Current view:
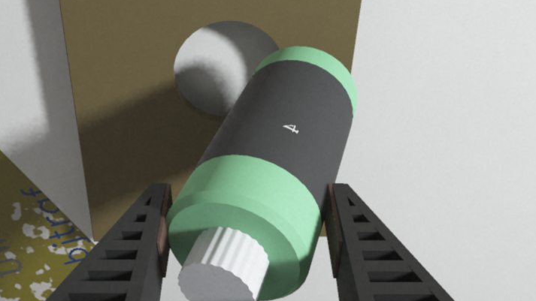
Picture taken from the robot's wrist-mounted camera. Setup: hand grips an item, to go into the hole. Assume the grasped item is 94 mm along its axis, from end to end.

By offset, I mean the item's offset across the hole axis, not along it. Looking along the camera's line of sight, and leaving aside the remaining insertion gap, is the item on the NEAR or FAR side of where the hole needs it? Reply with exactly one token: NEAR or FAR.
FAR
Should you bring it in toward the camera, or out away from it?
In toward the camera
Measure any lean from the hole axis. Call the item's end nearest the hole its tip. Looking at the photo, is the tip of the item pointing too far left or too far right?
It's pointing too far right.
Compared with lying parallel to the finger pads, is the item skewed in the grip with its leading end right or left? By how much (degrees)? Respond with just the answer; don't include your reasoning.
Right, 18°
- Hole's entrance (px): (229, 74)
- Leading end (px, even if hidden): (304, 92)
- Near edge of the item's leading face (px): (295, 49)
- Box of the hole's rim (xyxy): [173, 21, 284, 122]
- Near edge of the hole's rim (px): (214, 22)
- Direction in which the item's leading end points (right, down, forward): [0.32, -0.57, 0.76]
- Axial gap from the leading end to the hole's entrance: 0.0153 m
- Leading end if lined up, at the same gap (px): (231, 91)
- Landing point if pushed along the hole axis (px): (298, 75)
